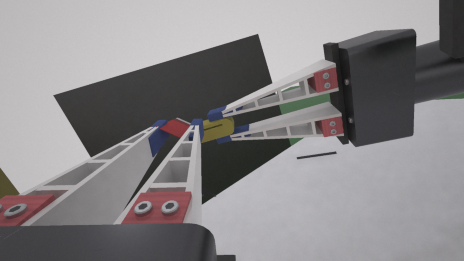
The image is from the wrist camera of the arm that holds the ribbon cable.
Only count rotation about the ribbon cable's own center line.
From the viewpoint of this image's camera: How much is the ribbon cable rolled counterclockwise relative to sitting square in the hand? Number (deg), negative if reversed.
-24.7
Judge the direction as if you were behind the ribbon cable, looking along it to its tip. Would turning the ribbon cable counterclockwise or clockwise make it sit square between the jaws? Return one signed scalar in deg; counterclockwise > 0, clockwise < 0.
24.7
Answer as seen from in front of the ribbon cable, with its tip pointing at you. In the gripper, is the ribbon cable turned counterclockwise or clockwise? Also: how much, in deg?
counterclockwise, 24.7°
